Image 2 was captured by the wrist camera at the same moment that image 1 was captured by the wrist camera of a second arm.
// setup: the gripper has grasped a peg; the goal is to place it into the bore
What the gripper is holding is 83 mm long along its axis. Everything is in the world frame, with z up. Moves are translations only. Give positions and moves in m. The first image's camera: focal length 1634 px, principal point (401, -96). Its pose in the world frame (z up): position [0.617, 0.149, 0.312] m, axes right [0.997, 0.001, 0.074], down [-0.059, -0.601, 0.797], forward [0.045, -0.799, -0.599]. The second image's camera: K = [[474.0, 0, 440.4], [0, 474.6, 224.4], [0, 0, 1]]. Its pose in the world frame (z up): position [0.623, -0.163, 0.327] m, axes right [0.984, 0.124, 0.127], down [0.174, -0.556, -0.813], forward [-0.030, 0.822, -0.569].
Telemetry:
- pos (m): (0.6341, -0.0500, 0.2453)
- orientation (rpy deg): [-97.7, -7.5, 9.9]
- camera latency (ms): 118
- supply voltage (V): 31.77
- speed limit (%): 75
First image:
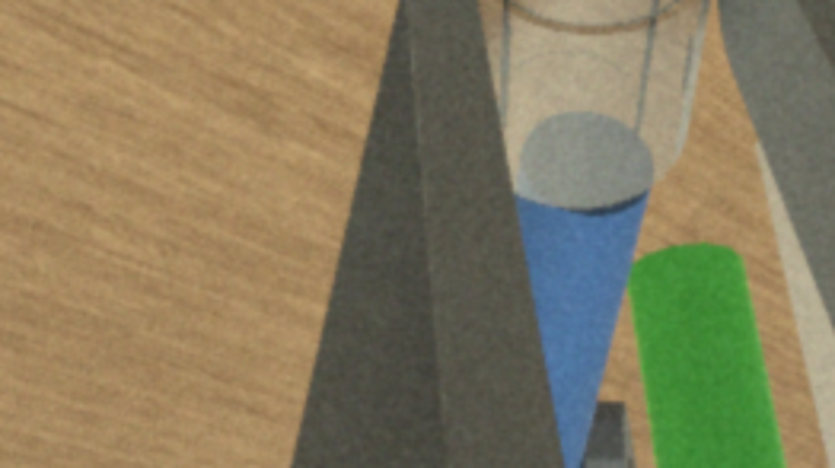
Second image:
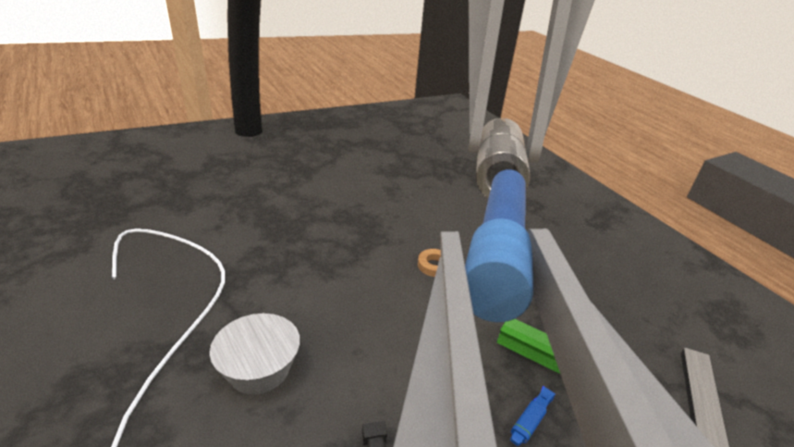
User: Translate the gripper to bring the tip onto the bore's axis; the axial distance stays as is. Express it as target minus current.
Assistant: (-0.0021, -0.0001, -0.0002)

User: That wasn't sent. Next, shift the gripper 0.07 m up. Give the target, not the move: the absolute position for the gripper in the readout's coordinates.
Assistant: (0.6341, -0.0500, 0.3153)

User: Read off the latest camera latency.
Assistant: 118 ms
